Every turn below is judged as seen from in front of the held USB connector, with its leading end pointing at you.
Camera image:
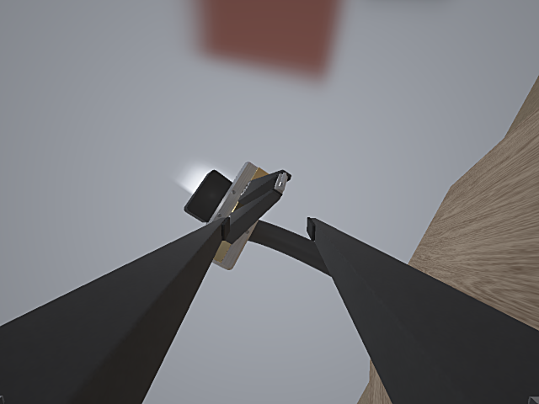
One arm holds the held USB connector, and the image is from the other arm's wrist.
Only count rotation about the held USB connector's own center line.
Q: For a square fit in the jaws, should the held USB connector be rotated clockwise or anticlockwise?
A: Clockwise
